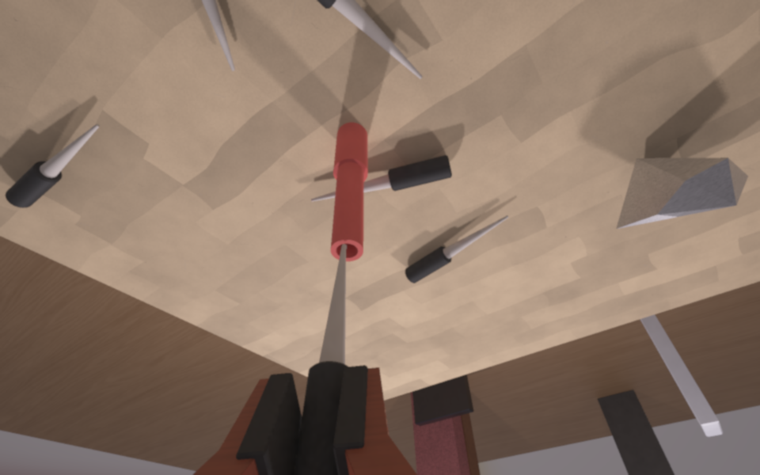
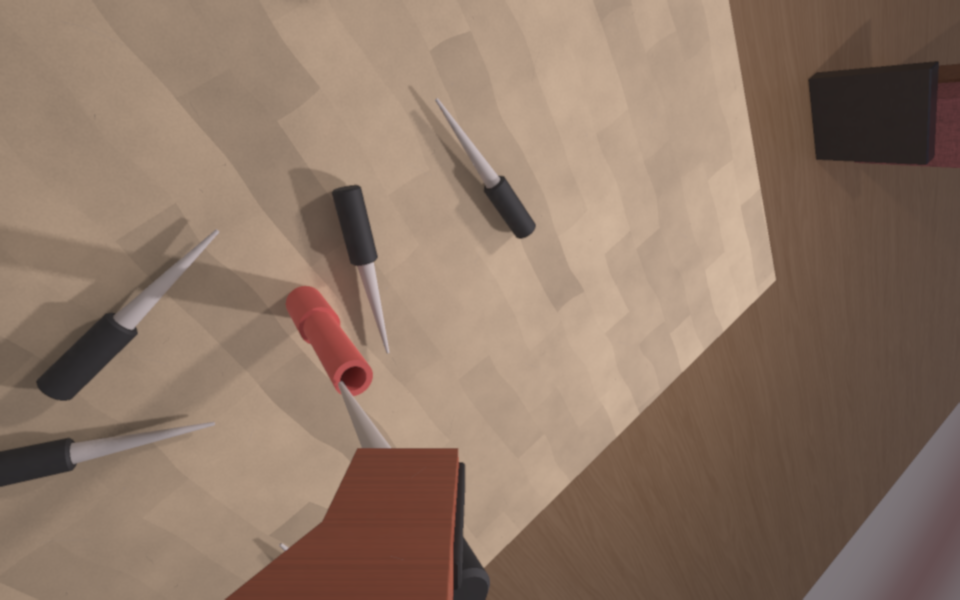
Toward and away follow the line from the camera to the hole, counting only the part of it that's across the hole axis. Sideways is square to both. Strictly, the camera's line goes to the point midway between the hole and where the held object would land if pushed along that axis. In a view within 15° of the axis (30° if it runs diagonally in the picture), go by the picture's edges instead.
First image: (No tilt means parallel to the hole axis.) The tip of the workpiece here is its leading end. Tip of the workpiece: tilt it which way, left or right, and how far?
2° to the left
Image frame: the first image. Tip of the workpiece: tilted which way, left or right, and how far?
2° to the right
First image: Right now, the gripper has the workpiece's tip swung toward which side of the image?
Right
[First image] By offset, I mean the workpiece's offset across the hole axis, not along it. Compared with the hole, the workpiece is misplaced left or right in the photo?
Left
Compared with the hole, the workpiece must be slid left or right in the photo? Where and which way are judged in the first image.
Right
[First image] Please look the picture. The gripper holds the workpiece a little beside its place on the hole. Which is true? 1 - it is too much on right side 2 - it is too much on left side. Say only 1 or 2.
2
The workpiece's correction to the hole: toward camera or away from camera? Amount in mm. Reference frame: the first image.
Away from camera, 5 mm.
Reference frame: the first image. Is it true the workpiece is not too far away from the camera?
Yes
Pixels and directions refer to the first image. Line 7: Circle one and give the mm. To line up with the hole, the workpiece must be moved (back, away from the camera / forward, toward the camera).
Back, away from the camera, 5 mm
